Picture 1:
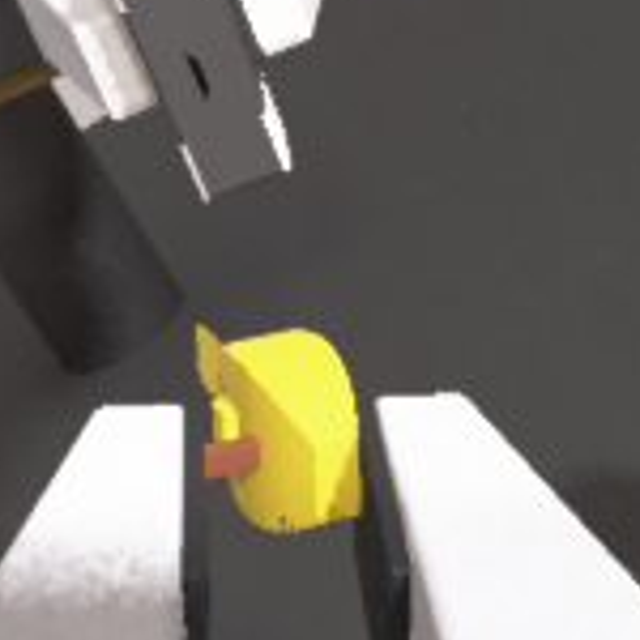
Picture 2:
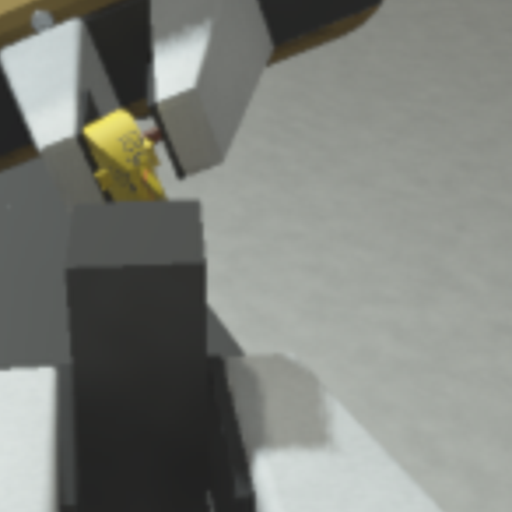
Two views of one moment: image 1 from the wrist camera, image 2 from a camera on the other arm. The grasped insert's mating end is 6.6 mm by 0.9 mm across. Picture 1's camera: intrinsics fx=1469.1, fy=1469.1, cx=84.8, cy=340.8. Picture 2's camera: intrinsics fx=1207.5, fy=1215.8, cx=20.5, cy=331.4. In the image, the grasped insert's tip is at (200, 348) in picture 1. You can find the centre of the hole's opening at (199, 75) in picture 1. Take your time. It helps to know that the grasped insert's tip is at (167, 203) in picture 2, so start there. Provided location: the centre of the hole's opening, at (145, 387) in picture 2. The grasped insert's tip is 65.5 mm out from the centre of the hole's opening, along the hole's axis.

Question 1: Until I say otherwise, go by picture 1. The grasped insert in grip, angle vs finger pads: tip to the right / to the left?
left
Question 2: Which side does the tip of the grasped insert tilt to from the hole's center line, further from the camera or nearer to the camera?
further
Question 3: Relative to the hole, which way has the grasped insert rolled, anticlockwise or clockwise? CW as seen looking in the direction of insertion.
clockwise
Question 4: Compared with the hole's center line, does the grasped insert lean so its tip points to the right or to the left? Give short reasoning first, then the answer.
Tip at (200, 348)
30 mm back along its center line: (329, 472)
If it were straight, that would be at (207, 529)
The difference has a component of 123.8 px to the right
At about 12.48 px/mm, that's 123.8 / 12.48 = 9.9 mm
Its tail end leans asin(9.9 / 30) = 19° that way, so its tip points to the left
Final answer: left
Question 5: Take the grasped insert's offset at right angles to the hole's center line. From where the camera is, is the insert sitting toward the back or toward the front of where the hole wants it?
back
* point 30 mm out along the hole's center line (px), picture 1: (203, 159)
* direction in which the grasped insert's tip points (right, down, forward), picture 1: [-0.27, -0.33, 0.91]
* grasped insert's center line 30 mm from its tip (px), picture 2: (106, 145)
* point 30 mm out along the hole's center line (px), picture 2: (146, 270)
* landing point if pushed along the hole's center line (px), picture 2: (174, 424)
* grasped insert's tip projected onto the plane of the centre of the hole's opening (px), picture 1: (192, 116)
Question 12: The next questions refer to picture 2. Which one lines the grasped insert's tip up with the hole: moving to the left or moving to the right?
left
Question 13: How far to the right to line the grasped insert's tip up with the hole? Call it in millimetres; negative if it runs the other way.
-3.2
